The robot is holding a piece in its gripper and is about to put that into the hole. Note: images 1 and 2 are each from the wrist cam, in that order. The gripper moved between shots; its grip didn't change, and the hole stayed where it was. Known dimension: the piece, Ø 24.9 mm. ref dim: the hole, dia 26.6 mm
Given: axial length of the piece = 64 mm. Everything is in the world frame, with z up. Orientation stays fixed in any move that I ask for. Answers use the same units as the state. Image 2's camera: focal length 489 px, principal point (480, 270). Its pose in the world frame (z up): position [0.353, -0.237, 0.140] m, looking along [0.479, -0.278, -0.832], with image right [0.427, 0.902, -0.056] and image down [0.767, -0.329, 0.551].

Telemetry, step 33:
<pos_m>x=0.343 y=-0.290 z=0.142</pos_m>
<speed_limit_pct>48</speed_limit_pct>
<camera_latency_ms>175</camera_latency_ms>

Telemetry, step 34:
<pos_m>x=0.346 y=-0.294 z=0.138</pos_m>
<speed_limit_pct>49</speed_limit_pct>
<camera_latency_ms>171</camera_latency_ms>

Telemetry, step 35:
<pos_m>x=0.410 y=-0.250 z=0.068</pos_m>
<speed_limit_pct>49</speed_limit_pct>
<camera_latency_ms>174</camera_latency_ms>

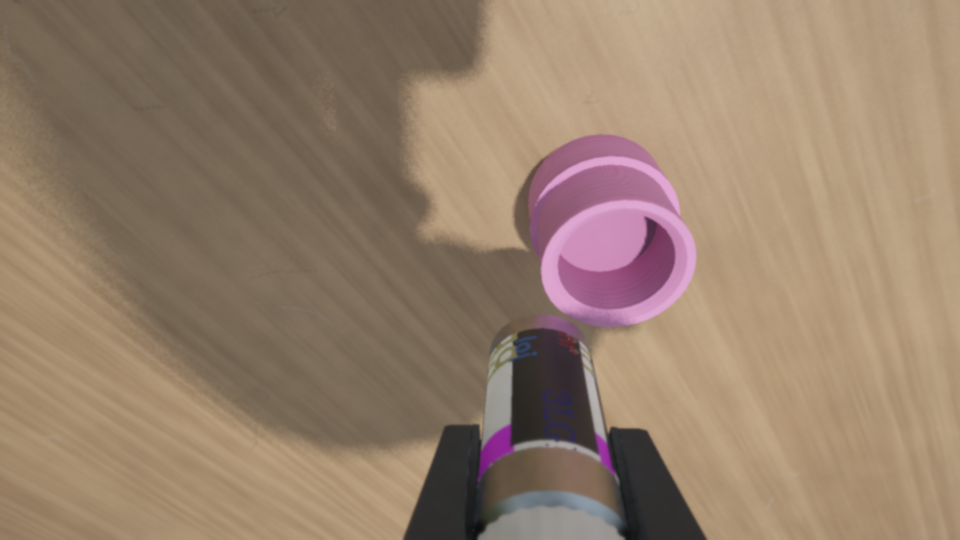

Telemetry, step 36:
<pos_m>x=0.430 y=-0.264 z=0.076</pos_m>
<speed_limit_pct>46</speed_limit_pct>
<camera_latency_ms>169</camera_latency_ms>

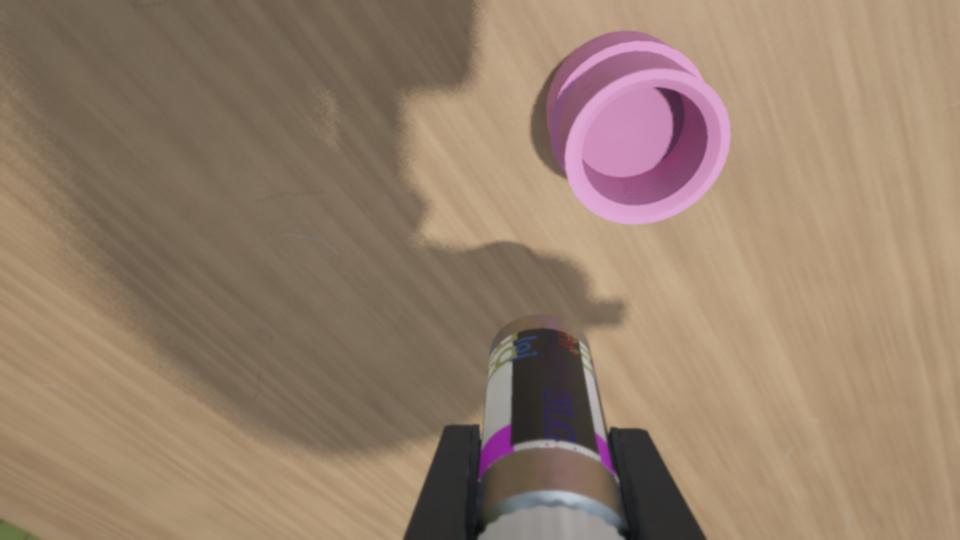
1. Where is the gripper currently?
x=0.430 y=-0.264 z=0.076
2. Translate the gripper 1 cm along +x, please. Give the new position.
x=0.440 y=-0.264 z=0.076
